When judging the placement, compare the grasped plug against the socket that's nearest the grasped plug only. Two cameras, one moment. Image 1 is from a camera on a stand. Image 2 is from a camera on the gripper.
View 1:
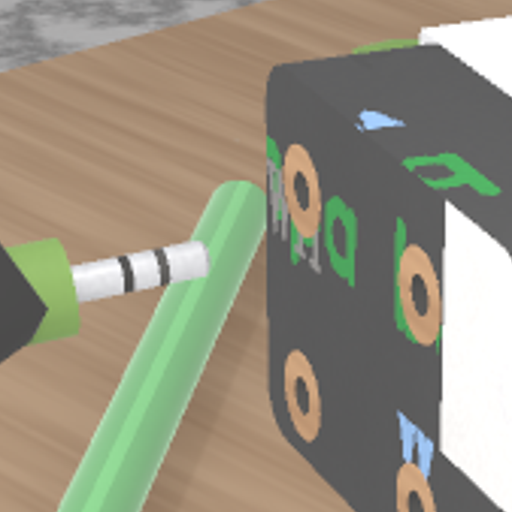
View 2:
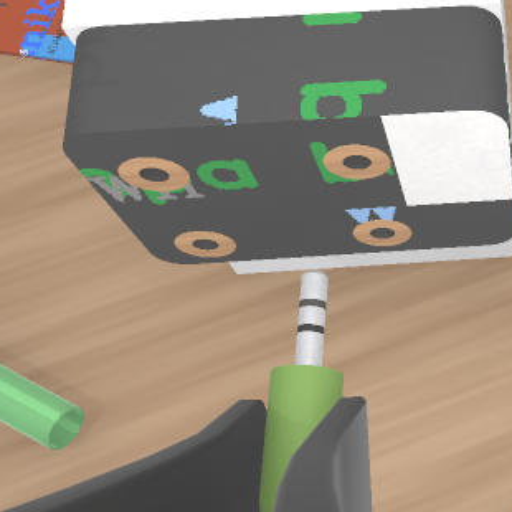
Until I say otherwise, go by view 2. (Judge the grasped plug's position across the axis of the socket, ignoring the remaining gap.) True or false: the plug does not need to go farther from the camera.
False
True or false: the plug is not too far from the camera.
True
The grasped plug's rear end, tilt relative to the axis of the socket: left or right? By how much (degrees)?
left, 3 degrees
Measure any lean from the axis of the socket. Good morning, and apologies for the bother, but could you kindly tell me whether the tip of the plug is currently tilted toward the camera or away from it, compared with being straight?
Toward
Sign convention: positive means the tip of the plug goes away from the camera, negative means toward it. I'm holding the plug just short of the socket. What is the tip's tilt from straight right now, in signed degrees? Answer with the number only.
-6
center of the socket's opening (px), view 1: (420, 295)
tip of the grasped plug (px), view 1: (207, 257)
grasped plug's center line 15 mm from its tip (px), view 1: (55, 288)
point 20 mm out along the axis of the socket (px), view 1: (227, 326)
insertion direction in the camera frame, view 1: [0.92, -0.19, 0.35]
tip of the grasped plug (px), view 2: (315, 273)
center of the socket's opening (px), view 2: (357, 162)
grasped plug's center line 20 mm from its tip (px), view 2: (303, 418)
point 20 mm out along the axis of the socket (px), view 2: (356, 285)
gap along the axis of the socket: 20 mm
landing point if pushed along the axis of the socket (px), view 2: (317, 144)
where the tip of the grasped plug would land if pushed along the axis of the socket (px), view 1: (401, 226)
